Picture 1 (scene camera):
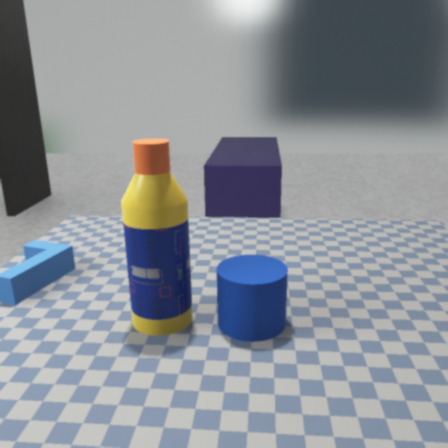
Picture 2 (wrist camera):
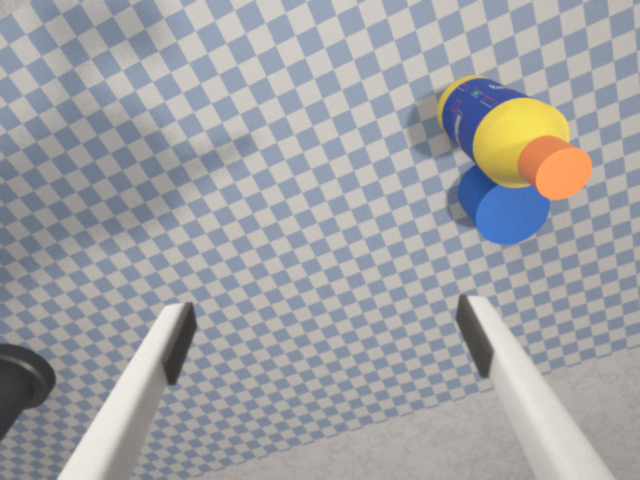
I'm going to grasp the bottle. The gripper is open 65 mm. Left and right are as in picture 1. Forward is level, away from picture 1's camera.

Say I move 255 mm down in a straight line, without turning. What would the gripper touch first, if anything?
Nothing
